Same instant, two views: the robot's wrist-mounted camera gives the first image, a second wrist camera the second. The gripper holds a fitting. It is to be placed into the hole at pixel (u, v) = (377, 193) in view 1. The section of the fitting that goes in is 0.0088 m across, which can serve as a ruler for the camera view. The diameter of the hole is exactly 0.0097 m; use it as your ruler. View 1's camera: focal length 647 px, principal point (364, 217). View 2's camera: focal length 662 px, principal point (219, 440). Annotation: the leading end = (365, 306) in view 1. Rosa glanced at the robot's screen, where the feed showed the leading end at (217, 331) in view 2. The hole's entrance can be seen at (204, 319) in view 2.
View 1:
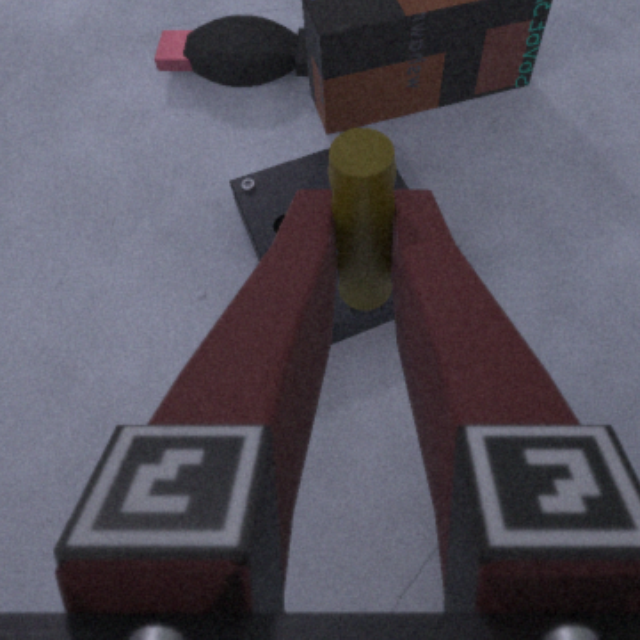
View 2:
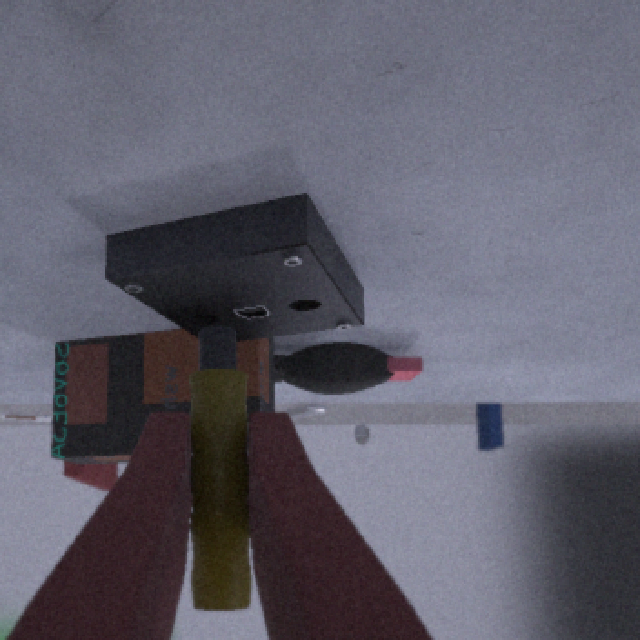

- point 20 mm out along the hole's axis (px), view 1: (379, 156)
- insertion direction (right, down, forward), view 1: [0.00, 0.57, 0.82]
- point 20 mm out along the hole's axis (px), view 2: (204, 381)
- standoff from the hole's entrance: 21.1 mm
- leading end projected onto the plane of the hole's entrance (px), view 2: (217, 245)
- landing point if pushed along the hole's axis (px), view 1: (365, 338)
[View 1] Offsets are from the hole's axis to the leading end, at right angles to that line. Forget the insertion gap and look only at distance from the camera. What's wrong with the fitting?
Too close to the camera.
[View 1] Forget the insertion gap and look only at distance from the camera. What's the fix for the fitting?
Move it away from the camera.
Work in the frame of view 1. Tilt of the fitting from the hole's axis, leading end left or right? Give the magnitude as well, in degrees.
0.8 degrees right
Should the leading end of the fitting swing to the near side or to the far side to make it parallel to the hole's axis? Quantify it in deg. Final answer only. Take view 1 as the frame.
1.0 degrees to the far side
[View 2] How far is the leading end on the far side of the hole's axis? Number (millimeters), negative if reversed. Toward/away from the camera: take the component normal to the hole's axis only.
-54.0
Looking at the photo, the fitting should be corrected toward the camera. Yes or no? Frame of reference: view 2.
No
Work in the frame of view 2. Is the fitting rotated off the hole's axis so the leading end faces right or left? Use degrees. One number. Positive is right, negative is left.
-0.8
